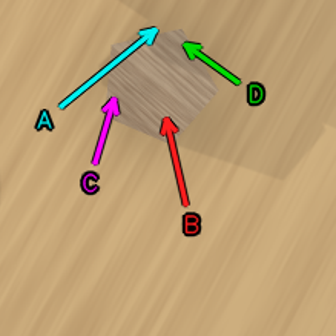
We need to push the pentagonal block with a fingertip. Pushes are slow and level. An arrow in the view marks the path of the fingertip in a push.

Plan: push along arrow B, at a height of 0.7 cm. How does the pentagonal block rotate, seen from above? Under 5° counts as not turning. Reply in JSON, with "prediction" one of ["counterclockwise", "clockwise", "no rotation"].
{"prediction": "no rotation"}
